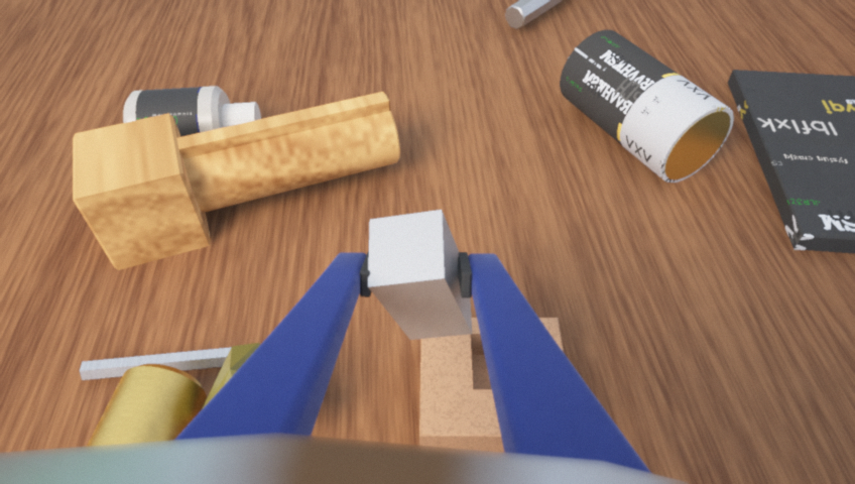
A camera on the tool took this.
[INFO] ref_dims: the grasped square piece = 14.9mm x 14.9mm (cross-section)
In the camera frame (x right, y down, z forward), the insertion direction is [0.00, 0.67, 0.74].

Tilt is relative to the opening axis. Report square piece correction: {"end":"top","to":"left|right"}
{"end":"top","to":"right"}

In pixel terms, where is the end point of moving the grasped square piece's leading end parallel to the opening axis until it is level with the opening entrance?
[439, 354]

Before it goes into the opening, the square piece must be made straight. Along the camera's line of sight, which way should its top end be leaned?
Away from the camera

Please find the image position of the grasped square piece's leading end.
[440, 307]

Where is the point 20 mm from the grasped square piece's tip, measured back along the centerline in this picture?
[420, 273]

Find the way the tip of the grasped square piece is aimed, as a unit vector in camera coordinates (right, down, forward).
[0.23, 0.45, 0.86]

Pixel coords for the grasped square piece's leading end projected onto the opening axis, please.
[511, 313]

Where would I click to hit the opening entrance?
[503, 360]

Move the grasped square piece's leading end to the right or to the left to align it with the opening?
Right

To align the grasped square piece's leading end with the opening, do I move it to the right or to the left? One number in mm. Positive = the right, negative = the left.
+17.2

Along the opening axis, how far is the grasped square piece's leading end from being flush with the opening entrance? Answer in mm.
21.6 mm

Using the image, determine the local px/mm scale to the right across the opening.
3.8

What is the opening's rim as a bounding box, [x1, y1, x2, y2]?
[470, 333, 539, 390]
